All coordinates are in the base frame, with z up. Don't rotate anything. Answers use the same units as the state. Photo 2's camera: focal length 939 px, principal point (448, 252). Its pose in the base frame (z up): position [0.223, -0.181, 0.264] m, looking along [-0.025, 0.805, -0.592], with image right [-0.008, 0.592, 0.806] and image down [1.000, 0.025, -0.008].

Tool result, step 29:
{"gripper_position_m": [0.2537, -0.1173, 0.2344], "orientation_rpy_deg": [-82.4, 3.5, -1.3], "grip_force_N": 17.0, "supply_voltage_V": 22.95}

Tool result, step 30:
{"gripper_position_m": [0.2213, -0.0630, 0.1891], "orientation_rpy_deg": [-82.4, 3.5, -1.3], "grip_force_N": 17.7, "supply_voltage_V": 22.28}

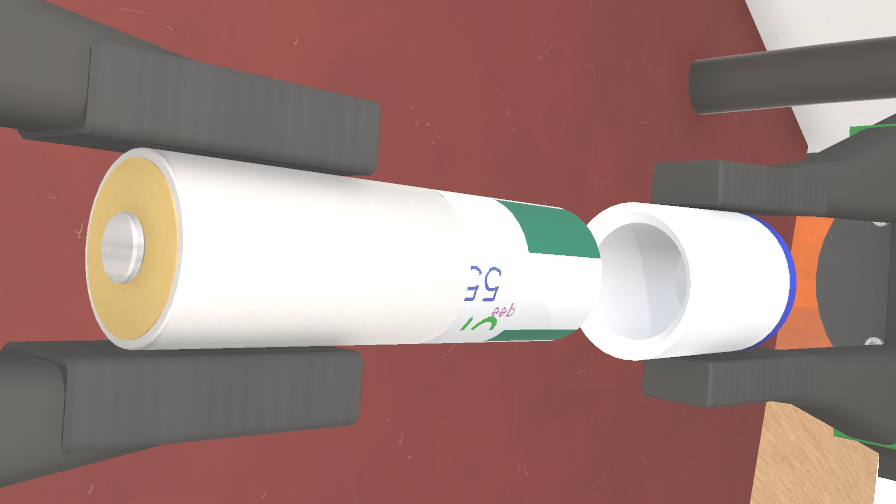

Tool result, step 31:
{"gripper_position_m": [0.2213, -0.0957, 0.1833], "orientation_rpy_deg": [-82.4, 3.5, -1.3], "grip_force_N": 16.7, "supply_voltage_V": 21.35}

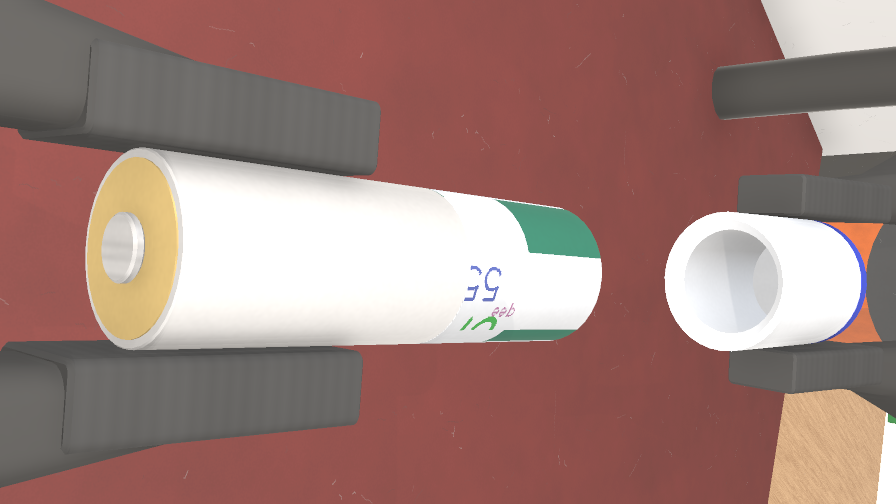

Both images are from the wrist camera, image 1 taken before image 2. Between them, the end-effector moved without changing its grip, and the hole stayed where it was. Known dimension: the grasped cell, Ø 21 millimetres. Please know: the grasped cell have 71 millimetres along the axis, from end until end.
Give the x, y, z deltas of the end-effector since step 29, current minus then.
[-0.0324, 0.0216, -0.0511]
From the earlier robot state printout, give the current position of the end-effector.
[0.2213, -0.0957, 0.1833]
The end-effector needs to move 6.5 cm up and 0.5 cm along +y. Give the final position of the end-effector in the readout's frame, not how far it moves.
[0.2213, -0.0907, 0.2483]
